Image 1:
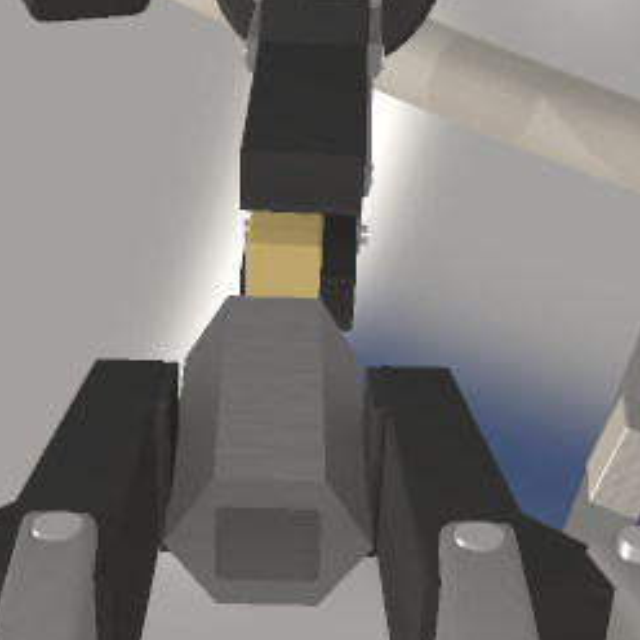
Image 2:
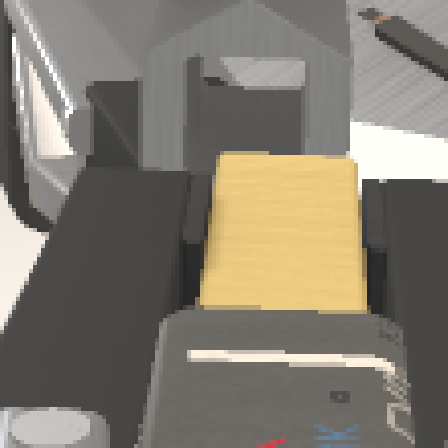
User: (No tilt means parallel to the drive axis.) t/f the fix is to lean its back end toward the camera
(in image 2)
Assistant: true

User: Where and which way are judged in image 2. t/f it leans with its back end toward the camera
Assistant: false

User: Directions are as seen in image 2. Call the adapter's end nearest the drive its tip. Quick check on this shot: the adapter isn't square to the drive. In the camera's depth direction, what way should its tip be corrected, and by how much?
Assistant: Away from the camera, 3°

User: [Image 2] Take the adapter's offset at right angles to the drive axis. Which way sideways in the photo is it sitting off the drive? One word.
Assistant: left

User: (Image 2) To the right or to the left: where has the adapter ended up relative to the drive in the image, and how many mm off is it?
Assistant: To the left, 4.6 mm
